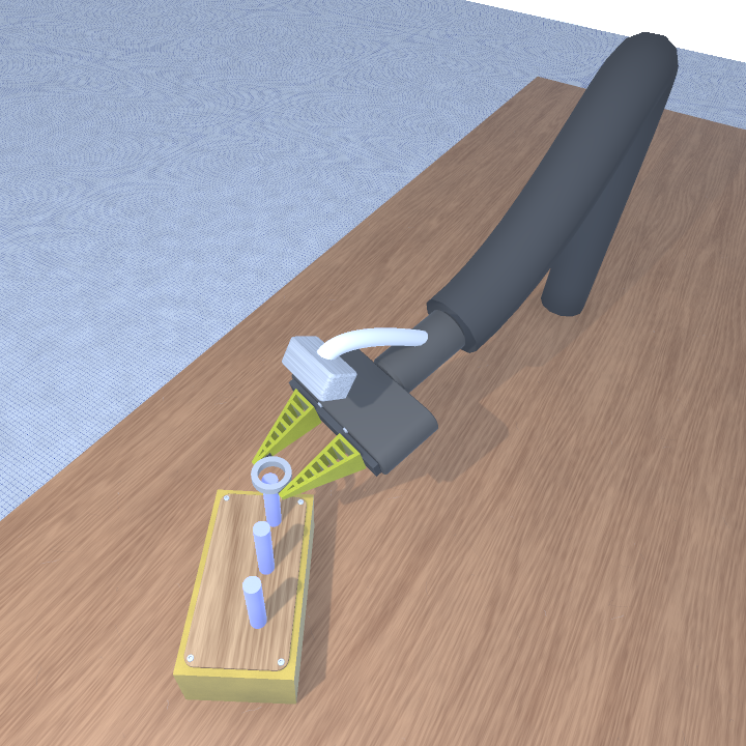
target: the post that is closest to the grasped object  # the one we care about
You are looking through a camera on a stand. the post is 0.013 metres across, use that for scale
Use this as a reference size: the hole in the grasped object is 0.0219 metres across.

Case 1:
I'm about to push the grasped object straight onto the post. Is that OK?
Yes. It's lined up and straight, so guide it straight on.
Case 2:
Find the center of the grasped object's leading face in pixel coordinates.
(271, 477)
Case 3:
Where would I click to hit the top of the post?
(269, 479)
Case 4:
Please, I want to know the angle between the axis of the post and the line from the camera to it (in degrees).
35°
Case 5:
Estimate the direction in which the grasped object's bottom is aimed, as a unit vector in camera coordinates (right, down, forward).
[-0.06, 0.70, 0.71]
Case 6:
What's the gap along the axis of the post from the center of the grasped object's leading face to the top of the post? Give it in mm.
1 mm
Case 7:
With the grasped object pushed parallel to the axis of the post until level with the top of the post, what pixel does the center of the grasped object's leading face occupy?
(271, 478)
